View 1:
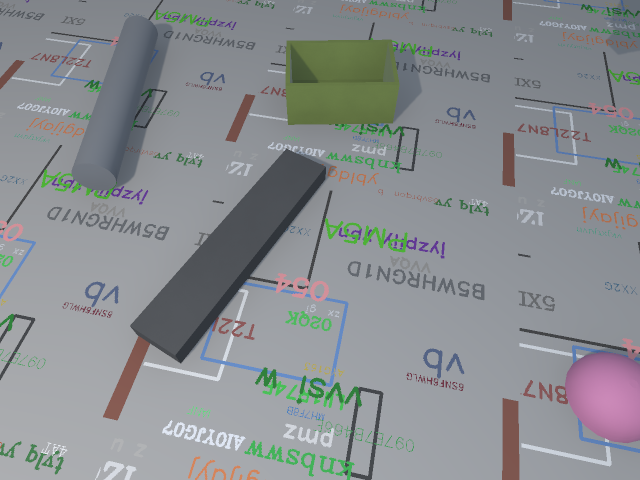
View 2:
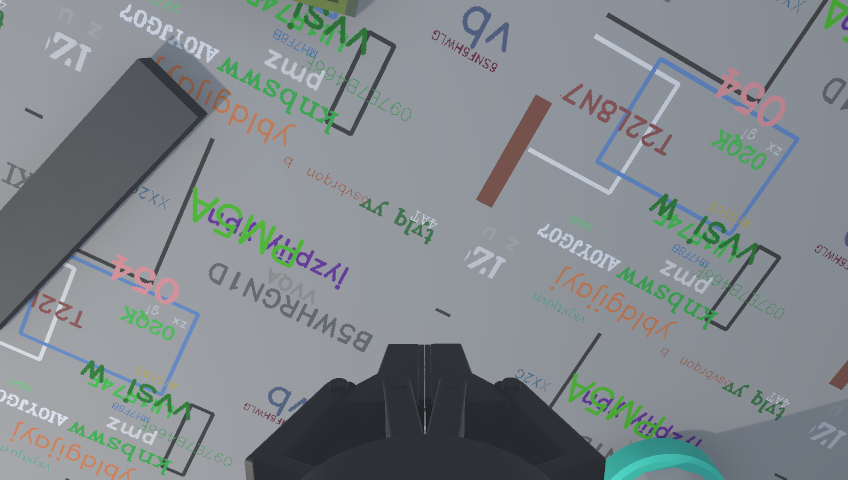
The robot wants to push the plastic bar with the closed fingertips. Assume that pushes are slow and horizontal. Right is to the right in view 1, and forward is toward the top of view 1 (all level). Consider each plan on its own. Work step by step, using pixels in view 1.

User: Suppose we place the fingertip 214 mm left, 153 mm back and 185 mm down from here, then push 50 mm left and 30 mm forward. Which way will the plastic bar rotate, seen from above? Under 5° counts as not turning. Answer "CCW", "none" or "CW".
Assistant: Center of mass: (239, 243)
Path: (208, 359) to (145, 319)
Looking along the push, its line passes 89 mm left of the center of mass.
Pushing on the left turns it clockwise.
Answer: CW

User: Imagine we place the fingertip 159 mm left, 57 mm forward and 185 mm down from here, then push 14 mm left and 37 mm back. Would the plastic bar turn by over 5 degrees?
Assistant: Center of mass: (239, 243)
Path: (296, 141) to (279, 171)
The line of the push goes through the center of mass.
That leaves almost no lever to turn it.
Answer: No.
